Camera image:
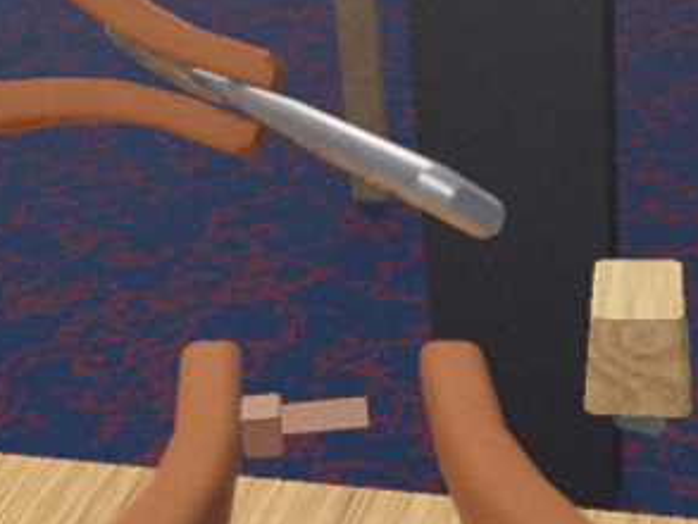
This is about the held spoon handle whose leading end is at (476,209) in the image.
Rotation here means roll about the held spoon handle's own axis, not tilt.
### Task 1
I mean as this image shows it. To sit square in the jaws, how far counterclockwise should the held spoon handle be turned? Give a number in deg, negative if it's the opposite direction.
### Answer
14

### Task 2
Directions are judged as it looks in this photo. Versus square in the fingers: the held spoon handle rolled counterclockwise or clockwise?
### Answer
clockwise
